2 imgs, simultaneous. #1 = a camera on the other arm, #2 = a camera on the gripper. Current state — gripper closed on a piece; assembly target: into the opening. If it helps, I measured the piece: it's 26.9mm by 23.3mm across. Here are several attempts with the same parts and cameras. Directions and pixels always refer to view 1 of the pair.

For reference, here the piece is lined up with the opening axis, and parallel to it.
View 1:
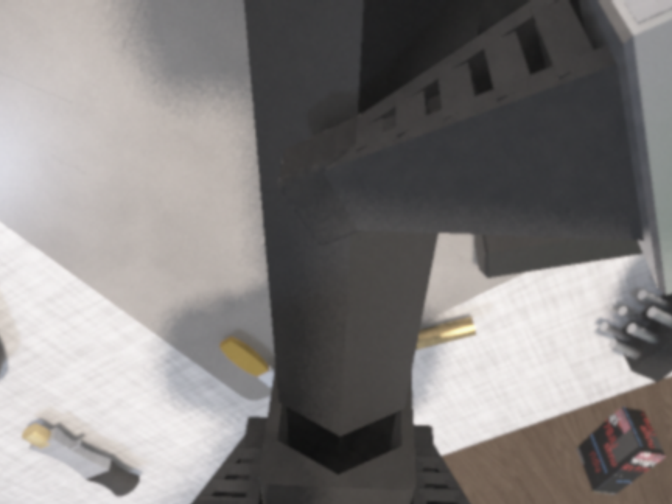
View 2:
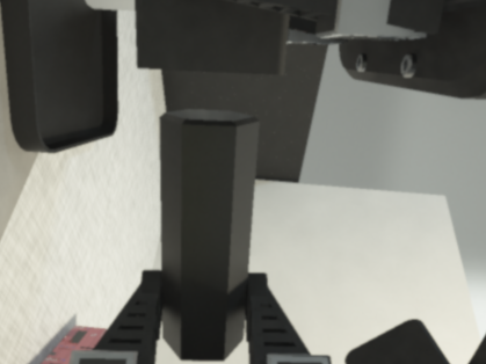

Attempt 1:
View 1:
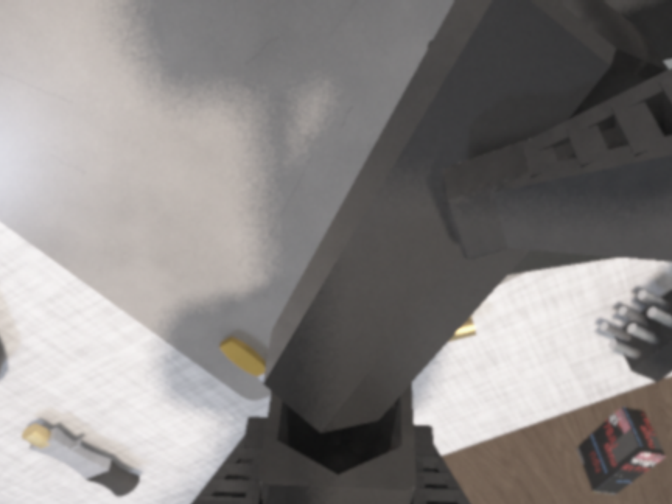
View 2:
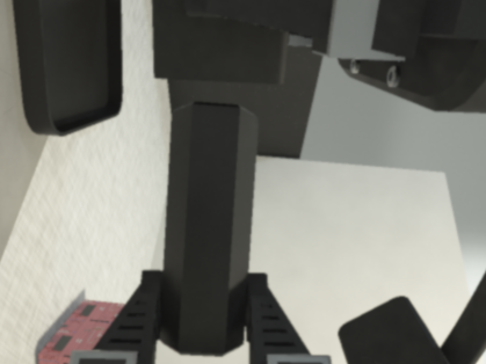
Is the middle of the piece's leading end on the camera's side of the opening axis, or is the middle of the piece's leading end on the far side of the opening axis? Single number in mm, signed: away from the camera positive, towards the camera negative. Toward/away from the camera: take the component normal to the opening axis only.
1

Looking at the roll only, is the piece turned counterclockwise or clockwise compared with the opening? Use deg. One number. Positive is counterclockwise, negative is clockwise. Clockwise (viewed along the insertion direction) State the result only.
0

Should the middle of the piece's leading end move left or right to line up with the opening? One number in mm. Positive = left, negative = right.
-4

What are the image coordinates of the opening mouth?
(341, 413)

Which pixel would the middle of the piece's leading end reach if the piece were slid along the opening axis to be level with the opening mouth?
(321, 411)

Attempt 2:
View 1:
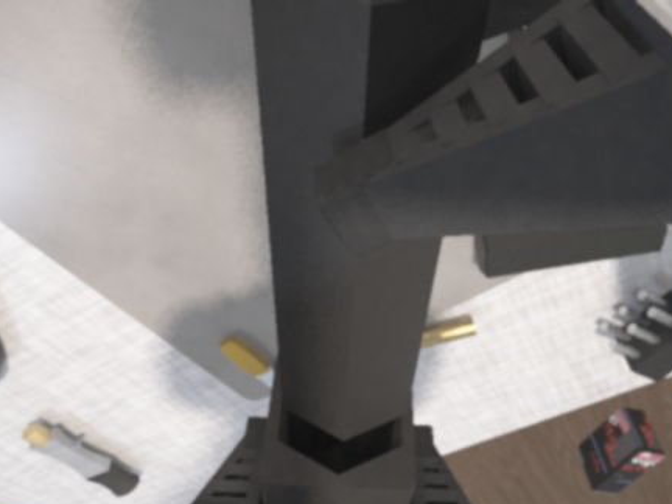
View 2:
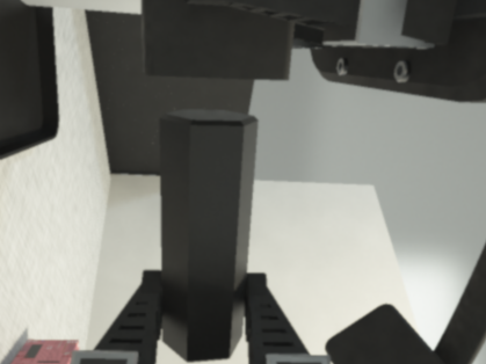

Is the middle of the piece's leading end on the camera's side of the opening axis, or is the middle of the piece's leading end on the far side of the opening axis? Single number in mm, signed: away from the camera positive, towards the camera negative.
0

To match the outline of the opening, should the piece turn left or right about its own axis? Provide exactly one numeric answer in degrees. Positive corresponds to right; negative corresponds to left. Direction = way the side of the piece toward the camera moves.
0

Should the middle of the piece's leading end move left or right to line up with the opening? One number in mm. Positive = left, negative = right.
1

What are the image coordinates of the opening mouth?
(341, 413)

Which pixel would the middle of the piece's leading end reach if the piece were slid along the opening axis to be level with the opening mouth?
(344, 414)

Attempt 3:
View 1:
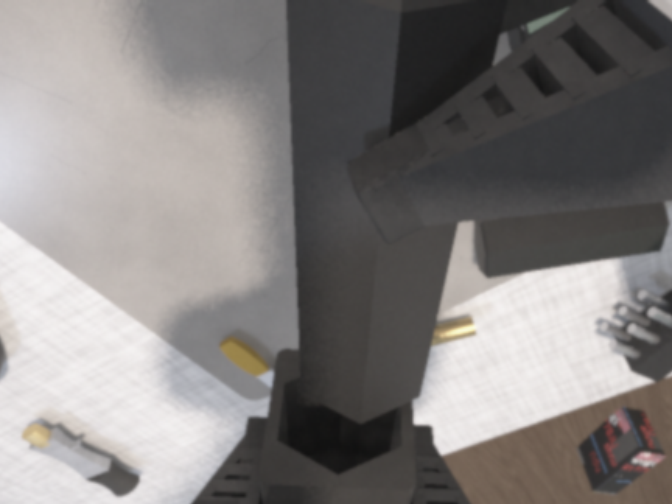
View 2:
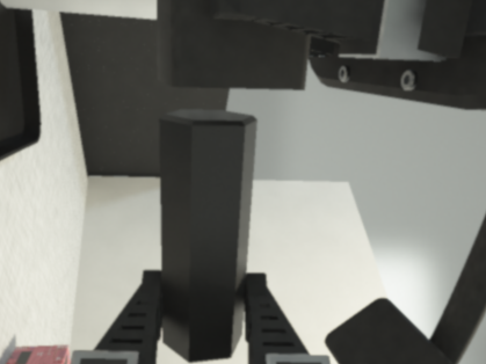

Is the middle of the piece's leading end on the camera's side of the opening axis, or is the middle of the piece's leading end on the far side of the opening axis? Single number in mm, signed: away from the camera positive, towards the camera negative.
5

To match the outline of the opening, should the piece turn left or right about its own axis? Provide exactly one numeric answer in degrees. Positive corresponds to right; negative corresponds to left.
-1

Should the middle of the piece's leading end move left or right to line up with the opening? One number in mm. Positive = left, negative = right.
3

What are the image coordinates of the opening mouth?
(341, 413)

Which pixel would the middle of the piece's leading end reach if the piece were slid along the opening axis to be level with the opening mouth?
(358, 394)

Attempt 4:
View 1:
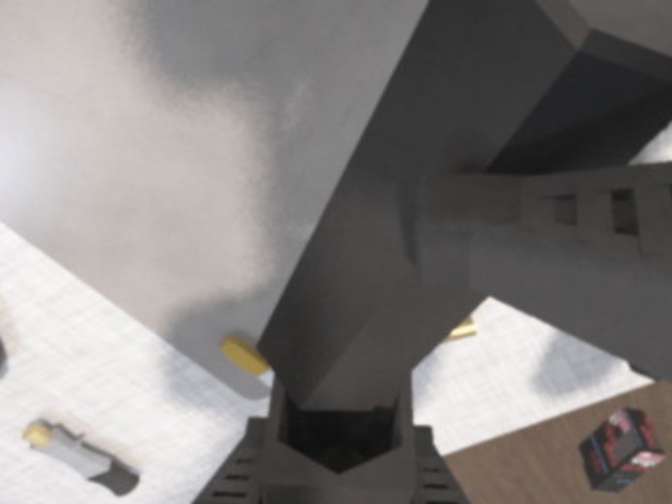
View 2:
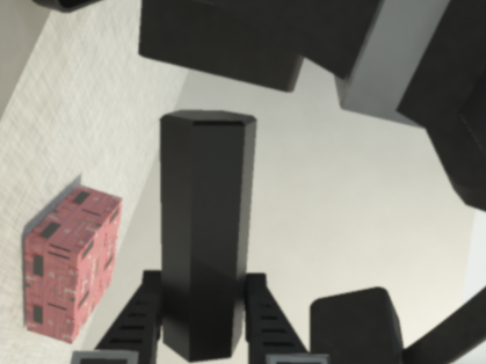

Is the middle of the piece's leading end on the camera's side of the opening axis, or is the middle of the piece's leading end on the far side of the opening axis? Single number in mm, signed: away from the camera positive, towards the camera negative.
1

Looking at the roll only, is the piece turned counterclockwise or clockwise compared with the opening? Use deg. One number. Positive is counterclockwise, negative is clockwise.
-17

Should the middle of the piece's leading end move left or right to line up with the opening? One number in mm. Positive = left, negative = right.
-3

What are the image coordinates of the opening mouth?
(341, 413)

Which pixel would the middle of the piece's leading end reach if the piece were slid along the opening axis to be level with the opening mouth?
(325, 411)

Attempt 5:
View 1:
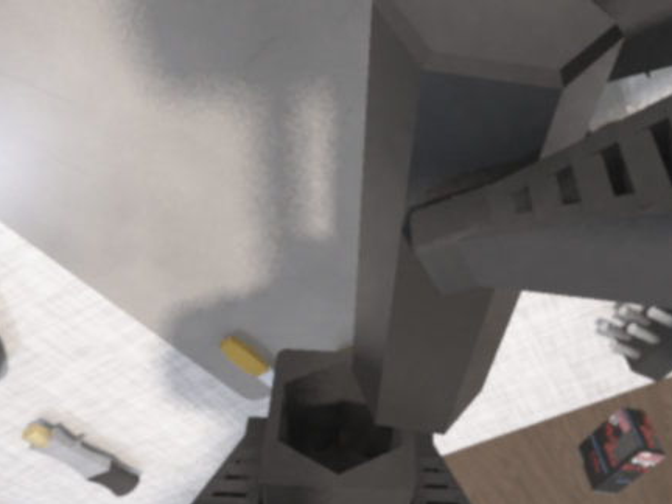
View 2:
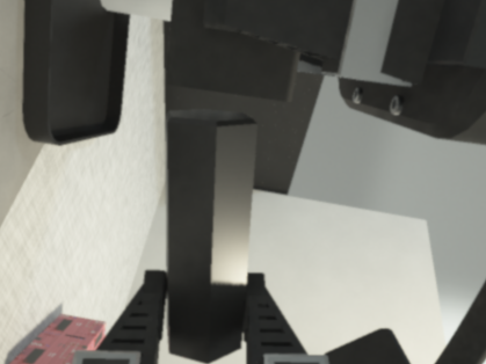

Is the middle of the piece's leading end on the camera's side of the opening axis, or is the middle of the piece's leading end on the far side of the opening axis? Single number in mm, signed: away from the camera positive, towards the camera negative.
6

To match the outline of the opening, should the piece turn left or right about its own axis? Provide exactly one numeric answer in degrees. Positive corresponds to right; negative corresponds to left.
-22

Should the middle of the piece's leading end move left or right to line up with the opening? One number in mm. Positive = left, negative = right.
14

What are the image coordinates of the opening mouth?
(341, 413)

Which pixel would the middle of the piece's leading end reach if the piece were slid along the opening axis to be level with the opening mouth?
(412, 400)
